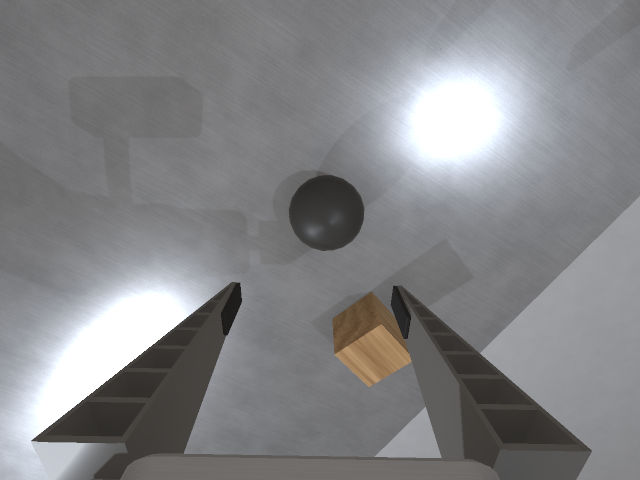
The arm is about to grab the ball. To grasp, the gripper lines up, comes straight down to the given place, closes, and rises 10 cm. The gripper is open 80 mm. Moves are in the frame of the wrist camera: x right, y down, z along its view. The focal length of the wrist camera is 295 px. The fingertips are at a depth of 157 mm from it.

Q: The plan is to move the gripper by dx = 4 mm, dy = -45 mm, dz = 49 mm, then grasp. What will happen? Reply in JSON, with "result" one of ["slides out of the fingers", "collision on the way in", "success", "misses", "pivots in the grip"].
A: {"result": "success"}

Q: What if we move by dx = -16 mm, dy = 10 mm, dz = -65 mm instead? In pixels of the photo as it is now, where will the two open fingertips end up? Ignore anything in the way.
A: (134, 360) and (390, 365)

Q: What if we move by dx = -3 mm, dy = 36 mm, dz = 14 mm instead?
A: (243, 349) and (381, 351)

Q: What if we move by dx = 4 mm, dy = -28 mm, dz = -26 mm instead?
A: (234, 240) and (414, 244)

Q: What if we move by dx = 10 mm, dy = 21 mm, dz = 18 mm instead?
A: (266, 322) and (401, 325)

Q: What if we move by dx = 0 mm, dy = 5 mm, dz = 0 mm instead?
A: (241, 300) and (391, 303)

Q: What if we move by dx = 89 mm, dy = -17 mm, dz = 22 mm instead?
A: (397, 257) and (528, 260)
